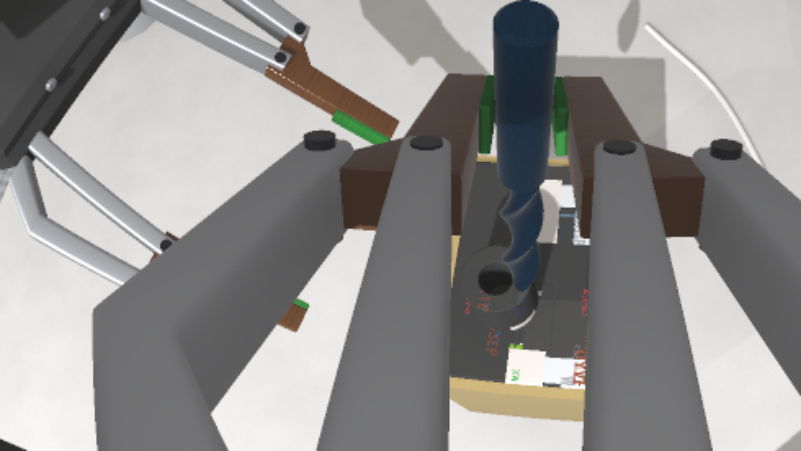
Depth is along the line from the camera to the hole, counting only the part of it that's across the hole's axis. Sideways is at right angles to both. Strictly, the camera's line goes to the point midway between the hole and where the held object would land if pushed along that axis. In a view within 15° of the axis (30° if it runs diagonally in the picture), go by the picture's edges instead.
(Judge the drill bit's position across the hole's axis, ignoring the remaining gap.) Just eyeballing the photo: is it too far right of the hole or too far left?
It's too far right.
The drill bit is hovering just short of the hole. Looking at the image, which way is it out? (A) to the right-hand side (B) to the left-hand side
A
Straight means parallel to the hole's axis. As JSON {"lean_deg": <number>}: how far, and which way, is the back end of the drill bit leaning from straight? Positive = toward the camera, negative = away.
{"lean_deg": -2.4}
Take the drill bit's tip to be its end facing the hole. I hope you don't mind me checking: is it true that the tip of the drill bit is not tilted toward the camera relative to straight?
No
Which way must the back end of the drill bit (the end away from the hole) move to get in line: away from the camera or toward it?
Toward it
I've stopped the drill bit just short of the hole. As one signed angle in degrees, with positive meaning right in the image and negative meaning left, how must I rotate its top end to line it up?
-7.3°
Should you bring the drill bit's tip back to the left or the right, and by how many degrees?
The right, 7.3°
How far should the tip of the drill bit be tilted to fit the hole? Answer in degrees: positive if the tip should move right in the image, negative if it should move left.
+7.3°
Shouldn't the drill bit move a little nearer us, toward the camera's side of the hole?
No
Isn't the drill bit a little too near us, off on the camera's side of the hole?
Yes
